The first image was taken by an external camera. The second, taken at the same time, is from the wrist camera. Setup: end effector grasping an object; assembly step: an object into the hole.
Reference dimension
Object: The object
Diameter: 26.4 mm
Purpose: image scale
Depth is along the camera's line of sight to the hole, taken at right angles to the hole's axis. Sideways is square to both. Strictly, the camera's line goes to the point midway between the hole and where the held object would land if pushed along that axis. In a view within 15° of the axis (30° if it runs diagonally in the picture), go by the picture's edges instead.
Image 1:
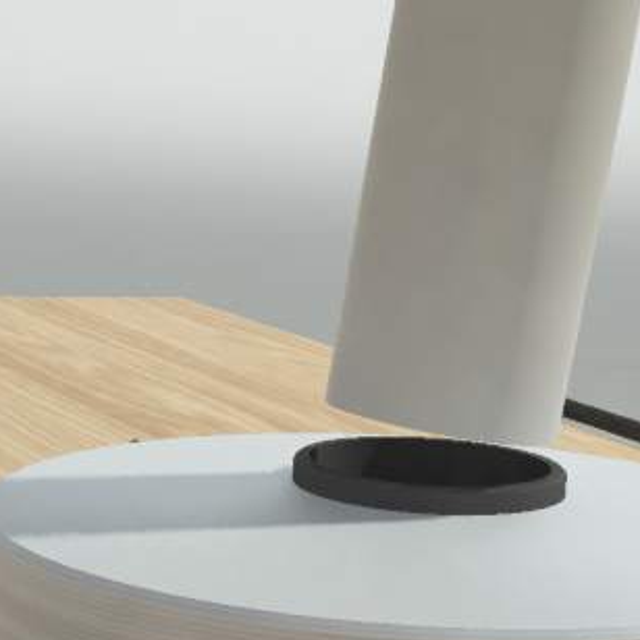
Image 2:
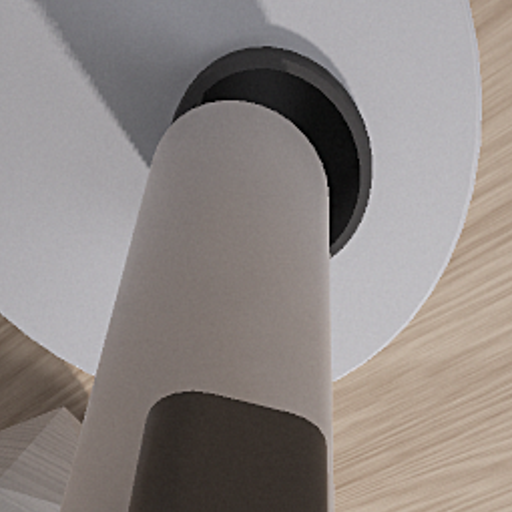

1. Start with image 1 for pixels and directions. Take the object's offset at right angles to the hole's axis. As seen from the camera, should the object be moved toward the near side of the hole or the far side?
far
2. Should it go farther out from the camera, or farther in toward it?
Farther out from the camera, 3.9 mm.
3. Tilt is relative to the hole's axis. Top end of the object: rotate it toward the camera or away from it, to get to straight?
Toward
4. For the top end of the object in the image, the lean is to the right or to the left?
right
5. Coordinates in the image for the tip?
[440, 421]
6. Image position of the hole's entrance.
[430, 460]
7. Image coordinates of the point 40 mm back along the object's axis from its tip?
[507, 61]
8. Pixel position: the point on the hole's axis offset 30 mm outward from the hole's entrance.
[447, 196]
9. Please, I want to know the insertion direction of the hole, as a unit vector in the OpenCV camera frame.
[-0.06, 0.97, 0.23]
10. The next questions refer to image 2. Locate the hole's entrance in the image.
[269, 178]
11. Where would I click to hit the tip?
[240, 199]
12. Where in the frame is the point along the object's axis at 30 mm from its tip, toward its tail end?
[225, 332]
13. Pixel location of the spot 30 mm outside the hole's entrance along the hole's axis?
[242, 277]
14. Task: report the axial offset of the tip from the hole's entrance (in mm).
5.3 mm
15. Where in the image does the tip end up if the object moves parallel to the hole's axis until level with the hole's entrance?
[245, 184]
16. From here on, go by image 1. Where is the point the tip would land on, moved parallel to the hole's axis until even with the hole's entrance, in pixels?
[437, 467]
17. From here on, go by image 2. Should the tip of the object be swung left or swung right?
It should be swung right.
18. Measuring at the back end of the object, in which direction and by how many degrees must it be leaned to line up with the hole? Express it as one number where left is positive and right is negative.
+6°
